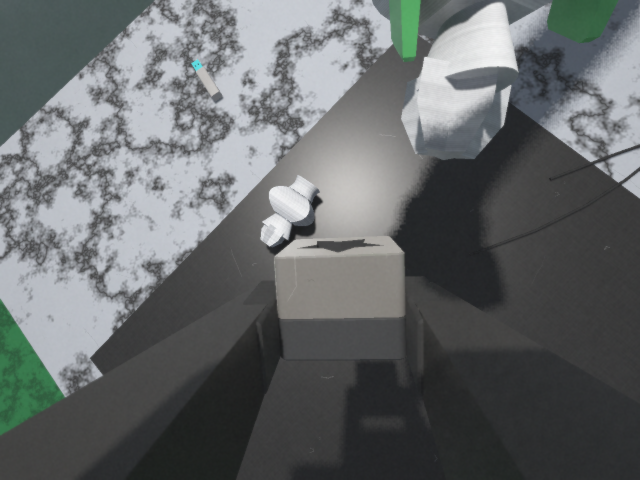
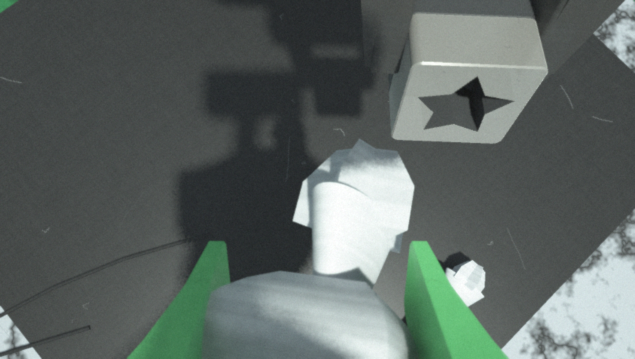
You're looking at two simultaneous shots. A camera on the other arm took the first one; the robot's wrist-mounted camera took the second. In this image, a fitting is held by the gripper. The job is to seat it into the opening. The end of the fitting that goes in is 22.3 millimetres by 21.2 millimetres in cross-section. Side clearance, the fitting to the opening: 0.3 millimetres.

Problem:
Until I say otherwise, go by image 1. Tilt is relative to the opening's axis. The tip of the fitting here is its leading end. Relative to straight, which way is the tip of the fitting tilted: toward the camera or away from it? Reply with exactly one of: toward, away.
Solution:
toward
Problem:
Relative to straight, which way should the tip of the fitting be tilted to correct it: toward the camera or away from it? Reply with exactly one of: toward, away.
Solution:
away
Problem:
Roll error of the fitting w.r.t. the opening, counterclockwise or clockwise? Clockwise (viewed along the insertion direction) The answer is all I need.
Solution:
counterclockwise
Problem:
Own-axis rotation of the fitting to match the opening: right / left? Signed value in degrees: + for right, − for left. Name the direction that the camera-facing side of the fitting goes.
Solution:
-22.7
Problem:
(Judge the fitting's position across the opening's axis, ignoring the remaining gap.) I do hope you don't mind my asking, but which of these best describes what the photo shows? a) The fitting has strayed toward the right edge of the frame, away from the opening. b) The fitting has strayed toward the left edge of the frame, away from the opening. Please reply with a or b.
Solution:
a
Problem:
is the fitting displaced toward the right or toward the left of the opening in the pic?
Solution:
toward the right
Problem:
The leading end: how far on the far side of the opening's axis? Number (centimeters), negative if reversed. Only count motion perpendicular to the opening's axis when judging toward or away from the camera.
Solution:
-0.9
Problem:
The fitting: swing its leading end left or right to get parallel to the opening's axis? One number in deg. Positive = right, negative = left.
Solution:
10.7
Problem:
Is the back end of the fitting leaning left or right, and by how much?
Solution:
Right, 10.7°
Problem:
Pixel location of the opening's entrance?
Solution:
(339, 244)
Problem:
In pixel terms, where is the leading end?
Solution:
(444, 154)
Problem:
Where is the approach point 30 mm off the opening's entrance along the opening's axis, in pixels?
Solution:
(334, 129)
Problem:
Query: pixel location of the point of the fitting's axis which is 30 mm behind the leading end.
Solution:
(469, 13)
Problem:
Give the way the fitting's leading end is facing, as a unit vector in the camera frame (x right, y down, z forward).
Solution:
[-0.15, 0.98, 0.09]
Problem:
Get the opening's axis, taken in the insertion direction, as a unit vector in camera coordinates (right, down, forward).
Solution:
[0.05, 0.99, 0.13]
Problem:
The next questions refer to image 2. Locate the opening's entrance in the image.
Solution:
(461, 108)
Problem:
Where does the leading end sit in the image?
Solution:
(368, 155)
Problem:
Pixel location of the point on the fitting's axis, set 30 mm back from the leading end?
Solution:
(338, 302)
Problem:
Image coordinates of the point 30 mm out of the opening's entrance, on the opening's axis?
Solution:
(476, 222)
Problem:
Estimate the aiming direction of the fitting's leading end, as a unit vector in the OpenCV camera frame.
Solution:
[0.22, -0.89, 0.41]
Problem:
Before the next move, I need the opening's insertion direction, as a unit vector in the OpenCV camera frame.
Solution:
[0.03, -0.89, 0.46]
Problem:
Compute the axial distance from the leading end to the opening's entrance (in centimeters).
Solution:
2.1 cm
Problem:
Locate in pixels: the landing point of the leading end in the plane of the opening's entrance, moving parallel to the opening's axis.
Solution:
(366, 74)
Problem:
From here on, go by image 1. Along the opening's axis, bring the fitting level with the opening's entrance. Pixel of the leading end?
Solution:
(444, 248)
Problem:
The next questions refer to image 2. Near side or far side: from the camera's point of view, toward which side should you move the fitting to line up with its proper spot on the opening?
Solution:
Far side
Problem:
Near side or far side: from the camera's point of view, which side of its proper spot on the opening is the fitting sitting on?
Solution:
Near side
